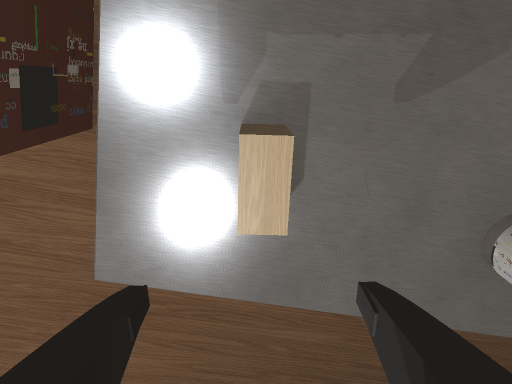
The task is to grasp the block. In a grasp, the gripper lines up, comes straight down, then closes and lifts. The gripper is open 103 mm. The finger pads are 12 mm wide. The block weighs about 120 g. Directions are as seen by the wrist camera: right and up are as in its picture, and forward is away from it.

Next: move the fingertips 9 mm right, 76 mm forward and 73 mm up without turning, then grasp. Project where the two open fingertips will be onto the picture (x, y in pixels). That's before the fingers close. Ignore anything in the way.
(195, 161) and (336, 159)

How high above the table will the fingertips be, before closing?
63 mm

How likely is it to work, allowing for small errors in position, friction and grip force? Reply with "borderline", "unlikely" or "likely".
borderline

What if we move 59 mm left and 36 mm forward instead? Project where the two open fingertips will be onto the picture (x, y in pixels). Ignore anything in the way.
(71, 276) and (241, 273)

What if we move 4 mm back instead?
(145, 298) and (359, 294)
